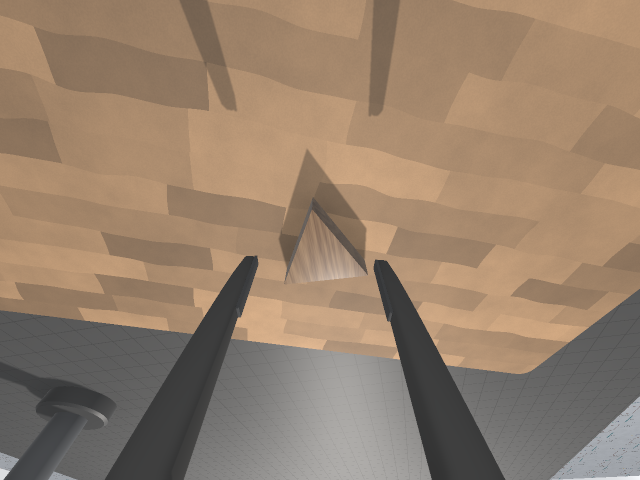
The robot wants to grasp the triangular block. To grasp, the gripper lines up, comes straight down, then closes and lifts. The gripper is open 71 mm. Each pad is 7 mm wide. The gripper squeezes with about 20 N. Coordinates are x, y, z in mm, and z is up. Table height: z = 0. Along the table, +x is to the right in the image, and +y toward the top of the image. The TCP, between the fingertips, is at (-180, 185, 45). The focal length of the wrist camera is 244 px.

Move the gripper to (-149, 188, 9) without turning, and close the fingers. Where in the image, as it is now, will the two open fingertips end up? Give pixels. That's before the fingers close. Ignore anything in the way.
(310, 224) and (408, 228)

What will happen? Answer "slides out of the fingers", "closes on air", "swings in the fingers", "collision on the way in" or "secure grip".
collision on the way in
